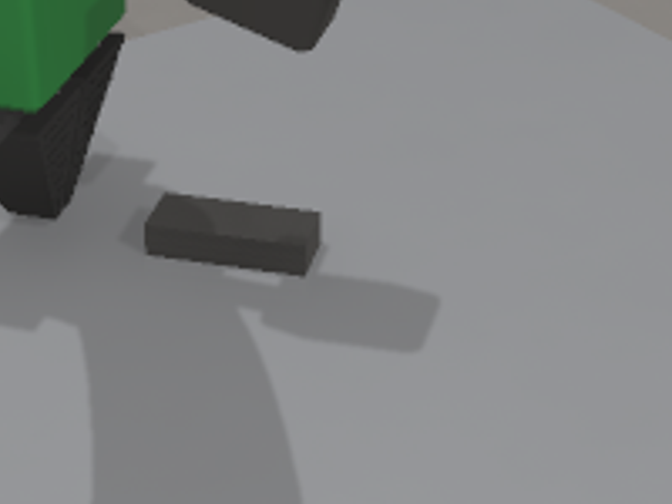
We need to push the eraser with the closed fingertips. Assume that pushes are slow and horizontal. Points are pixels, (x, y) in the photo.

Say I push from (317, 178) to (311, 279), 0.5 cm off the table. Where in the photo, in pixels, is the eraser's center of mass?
(233, 233)

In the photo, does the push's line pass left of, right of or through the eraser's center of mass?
Right of it

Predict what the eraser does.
It slides, and turns clockwise by about 55° (seen from above).
